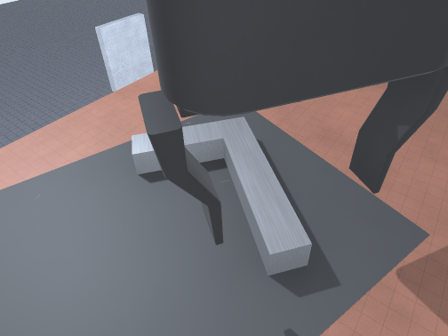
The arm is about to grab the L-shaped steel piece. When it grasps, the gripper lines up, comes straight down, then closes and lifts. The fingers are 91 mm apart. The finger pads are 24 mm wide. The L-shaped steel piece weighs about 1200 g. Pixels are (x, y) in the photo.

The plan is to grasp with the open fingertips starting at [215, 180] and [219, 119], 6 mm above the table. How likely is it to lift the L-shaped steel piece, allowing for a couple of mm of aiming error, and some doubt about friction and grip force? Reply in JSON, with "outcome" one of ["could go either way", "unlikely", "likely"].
{"outcome": "could go either way"}
